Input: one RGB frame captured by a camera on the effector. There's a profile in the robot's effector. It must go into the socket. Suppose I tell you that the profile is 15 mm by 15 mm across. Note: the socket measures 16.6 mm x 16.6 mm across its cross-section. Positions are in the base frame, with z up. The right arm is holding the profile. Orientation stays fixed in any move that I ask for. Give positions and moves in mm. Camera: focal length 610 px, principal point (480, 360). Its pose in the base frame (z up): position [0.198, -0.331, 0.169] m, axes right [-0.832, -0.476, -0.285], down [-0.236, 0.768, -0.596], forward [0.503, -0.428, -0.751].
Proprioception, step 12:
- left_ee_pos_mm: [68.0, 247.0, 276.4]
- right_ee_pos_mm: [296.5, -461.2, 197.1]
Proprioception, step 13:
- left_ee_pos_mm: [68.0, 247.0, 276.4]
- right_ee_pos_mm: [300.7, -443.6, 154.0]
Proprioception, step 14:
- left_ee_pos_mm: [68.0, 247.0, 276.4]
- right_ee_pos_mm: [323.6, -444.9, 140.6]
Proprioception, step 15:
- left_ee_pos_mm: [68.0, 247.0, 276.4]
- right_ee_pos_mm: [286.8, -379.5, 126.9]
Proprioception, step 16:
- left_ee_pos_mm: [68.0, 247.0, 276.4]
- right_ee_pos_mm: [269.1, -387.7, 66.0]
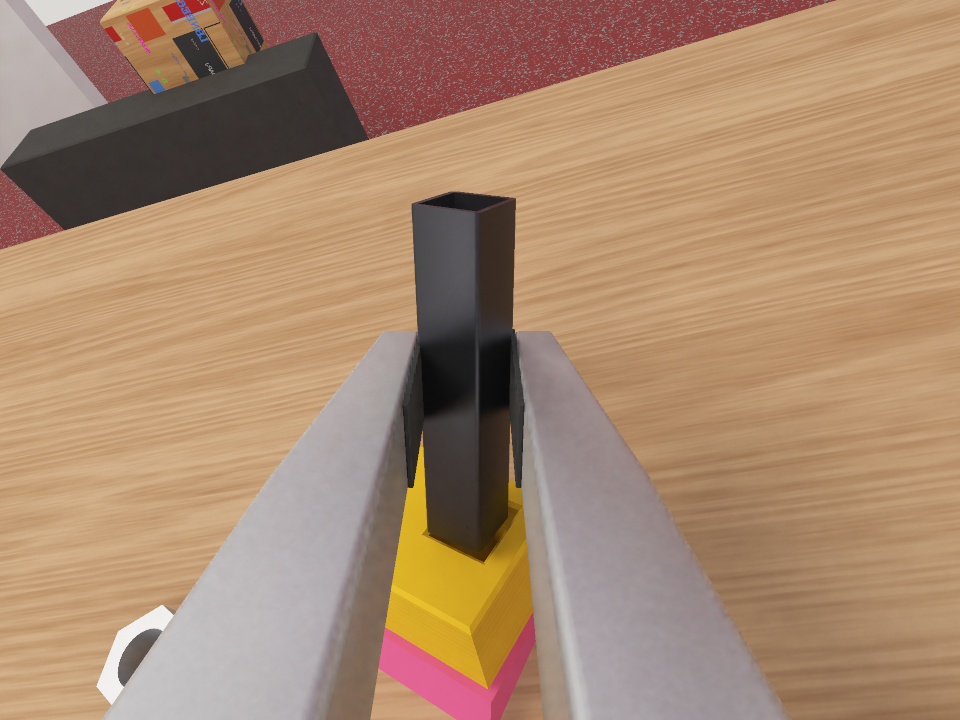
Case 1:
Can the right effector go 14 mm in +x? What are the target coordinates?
[283.1, -387.7, 66.0]

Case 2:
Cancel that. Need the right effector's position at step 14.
[323.6, -444.9, 140.6]

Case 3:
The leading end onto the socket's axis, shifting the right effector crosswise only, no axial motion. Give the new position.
[269.6, -390.1, 65.3]
